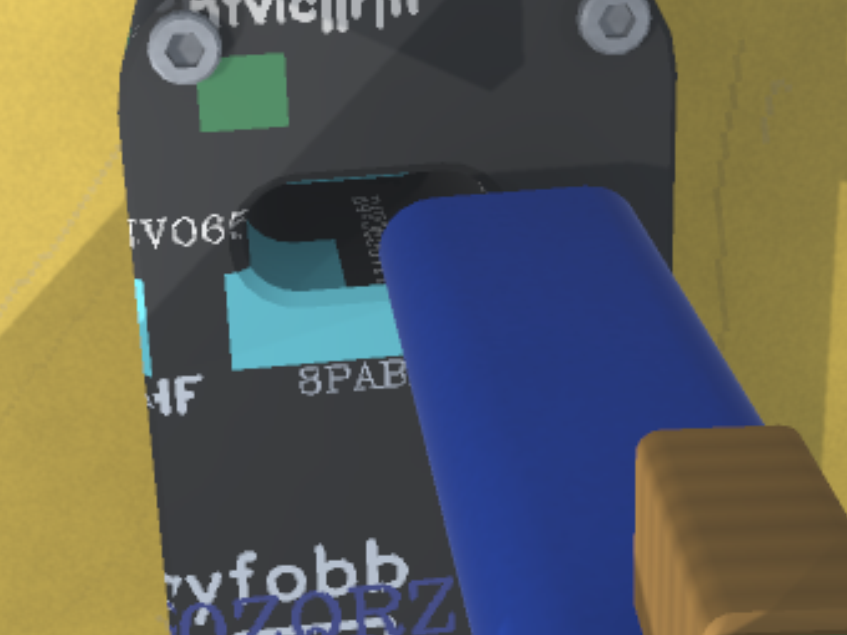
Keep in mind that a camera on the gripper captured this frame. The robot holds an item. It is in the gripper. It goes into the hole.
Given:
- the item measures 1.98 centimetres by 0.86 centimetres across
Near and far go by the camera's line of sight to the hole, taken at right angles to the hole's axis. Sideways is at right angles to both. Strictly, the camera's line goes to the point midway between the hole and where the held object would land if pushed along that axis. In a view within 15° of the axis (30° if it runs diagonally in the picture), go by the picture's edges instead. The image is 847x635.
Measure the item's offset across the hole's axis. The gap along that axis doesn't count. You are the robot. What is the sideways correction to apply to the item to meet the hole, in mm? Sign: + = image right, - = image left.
-9.4 mm

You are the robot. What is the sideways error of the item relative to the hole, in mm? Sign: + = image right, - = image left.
+9.4 mm

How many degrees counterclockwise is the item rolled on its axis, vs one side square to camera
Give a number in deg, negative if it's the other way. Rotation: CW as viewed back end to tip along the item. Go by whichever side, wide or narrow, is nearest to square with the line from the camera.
-21

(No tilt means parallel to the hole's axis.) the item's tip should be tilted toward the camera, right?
no

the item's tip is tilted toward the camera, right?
yes

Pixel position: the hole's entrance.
[372, 235]

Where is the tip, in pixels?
[509, 242]

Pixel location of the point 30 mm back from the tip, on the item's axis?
[616, 497]

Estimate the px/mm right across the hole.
12.7

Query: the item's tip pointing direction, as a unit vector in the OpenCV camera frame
[-0.11, -0.42, 0.90]

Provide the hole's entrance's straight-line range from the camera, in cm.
11.3 cm

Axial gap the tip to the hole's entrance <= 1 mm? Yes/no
no

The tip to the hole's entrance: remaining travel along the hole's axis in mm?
5.7 mm

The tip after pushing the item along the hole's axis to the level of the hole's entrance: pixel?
[494, 216]

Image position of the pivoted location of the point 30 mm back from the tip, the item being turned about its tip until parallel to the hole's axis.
[619, 439]
